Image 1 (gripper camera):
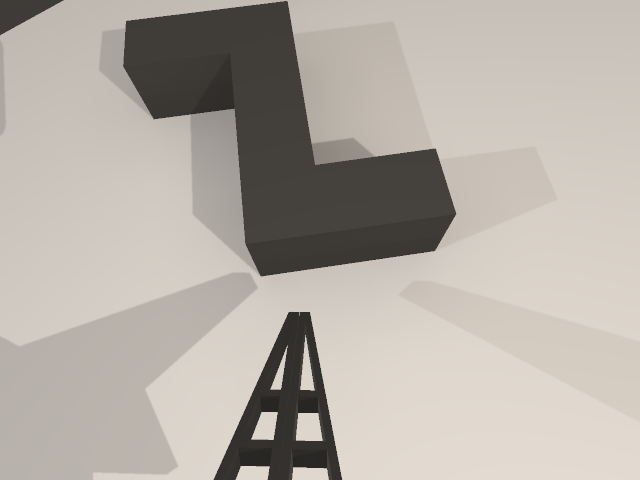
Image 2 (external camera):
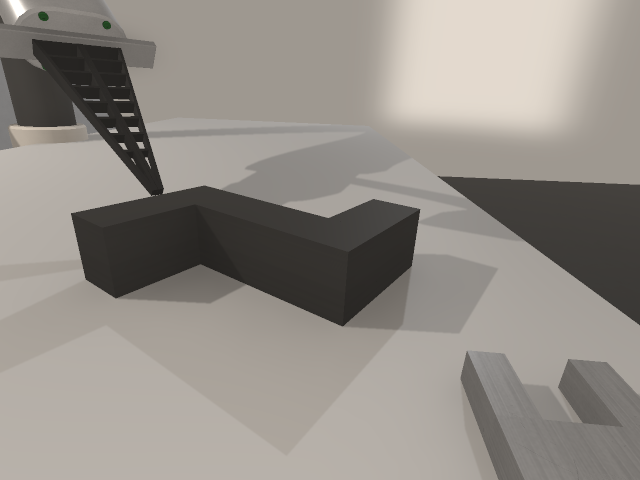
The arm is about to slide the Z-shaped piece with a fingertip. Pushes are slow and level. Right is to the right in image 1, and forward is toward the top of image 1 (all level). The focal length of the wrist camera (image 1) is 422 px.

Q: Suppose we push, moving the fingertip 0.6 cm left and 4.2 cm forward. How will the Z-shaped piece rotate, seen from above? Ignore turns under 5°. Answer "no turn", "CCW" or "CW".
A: no turn

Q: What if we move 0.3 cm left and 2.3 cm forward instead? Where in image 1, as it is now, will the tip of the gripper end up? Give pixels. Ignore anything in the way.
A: (290, 246)
